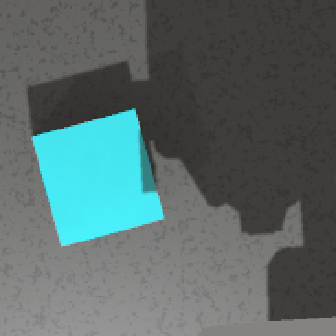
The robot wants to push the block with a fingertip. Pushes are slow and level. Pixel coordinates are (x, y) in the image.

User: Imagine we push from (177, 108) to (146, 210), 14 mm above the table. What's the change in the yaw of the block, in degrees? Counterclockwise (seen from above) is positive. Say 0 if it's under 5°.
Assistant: -20
